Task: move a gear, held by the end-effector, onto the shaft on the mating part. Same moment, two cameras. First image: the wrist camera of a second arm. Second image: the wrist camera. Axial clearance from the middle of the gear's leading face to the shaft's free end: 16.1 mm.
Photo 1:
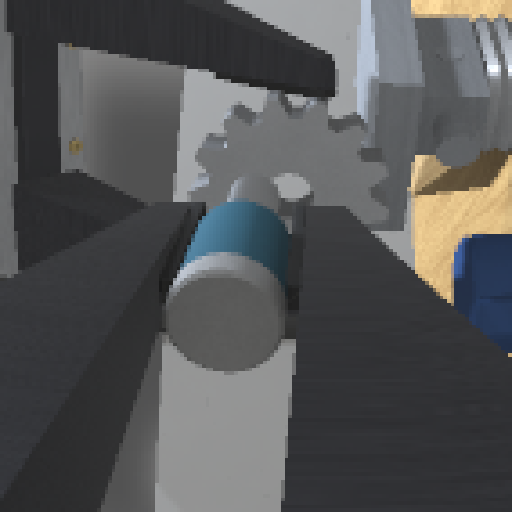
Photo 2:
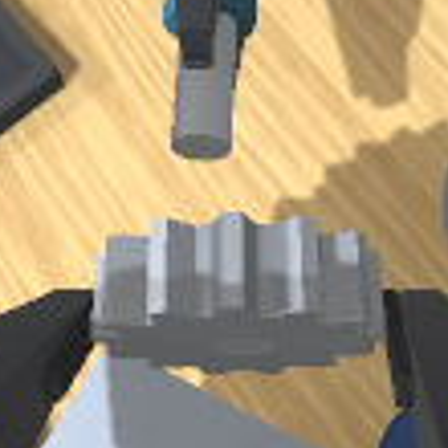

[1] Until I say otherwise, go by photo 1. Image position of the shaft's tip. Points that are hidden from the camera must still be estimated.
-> [254, 197]
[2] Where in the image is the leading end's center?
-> [289, 196]
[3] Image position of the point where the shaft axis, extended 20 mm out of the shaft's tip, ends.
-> [263, 164]
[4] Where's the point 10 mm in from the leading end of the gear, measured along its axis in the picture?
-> [291, 182]
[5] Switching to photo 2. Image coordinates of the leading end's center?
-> [237, 263]
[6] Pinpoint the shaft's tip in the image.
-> [200, 148]
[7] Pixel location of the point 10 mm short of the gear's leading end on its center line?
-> [238, 329]
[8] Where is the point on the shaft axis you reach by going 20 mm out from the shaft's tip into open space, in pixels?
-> [194, 276]
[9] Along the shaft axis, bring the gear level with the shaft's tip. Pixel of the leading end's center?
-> [240, 163]
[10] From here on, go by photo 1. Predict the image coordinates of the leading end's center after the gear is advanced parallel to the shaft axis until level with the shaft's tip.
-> [285, 225]
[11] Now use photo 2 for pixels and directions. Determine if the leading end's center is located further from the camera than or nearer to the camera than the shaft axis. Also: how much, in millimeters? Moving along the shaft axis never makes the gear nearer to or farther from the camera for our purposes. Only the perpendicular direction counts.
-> 4.8 mm further
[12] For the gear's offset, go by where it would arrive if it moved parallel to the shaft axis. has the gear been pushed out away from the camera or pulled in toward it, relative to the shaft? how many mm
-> pushed out away from the camera, 4.8 mm
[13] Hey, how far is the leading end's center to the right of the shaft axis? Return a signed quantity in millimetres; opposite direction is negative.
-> 6.1
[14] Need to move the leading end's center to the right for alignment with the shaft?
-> no
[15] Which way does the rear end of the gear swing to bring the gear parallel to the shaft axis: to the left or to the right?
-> left
